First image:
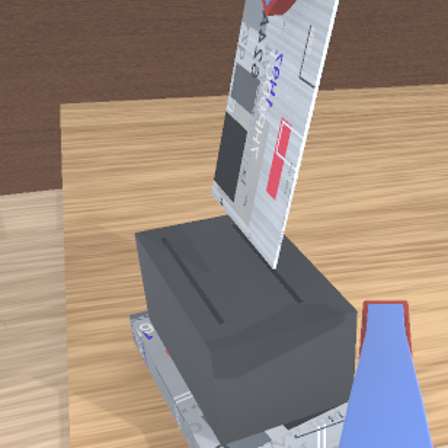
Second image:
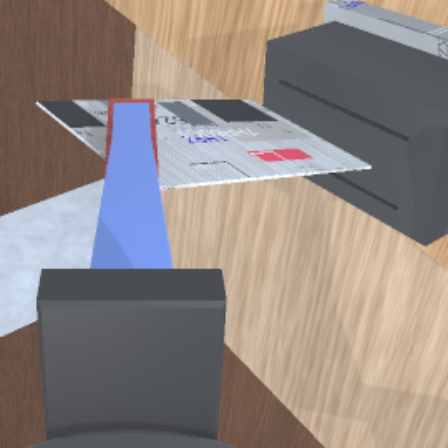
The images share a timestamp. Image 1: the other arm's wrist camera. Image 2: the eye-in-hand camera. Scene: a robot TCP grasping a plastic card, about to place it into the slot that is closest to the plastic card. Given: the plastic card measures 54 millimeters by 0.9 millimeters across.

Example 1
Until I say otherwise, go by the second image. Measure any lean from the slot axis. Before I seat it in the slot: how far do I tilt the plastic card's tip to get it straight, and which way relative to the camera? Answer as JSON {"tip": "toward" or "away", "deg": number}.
{"tip": "toward", "deg": 9}

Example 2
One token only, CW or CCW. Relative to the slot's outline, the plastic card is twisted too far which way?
CW

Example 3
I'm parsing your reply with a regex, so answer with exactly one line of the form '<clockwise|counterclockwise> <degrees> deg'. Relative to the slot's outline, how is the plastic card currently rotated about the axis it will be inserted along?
clockwise 2 deg

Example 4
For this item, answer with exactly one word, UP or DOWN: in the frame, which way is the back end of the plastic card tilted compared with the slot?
UP

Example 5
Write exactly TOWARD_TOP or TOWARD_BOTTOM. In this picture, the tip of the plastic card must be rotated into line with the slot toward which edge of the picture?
TOWARD_TOP

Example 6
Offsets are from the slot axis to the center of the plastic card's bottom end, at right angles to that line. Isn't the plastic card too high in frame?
No

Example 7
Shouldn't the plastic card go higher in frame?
Yes

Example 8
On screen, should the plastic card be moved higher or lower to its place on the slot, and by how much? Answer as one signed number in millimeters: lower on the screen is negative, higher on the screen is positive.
+3 mm

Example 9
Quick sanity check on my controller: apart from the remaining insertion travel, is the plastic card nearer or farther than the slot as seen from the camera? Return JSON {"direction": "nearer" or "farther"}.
{"direction": "farther"}
